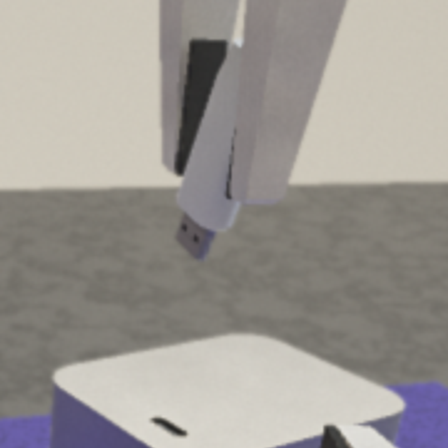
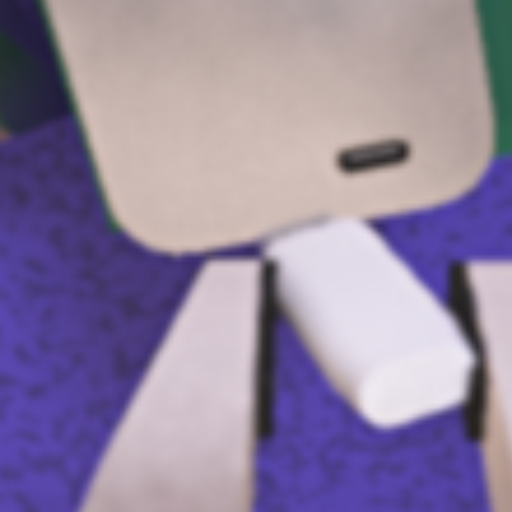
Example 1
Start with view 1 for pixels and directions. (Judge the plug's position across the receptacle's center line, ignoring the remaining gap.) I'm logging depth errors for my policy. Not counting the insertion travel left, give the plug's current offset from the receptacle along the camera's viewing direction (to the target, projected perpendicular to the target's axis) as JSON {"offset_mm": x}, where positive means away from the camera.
{"offset_mm": 10}

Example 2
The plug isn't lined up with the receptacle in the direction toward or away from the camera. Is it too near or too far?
Too far

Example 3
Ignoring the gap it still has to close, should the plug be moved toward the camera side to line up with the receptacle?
Yes

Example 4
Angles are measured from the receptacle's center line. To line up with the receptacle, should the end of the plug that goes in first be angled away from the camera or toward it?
toward

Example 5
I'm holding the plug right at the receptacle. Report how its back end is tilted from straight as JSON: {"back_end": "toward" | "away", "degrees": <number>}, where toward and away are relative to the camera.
{"back_end": "toward", "degrees": 13}

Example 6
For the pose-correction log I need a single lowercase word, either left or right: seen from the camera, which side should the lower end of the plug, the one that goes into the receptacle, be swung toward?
right

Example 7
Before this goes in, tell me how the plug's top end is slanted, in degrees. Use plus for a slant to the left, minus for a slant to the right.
-12°

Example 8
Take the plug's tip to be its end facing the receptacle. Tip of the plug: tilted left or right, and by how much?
Left by 12°

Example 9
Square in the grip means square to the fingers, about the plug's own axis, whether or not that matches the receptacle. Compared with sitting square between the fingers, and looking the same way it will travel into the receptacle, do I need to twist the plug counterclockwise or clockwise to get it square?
clockwise

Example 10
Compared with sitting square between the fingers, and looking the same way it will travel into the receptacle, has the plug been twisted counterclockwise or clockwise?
counterclockwise

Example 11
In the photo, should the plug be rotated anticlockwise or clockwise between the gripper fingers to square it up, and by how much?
It should be rotated 12° clockwise between the fingers.
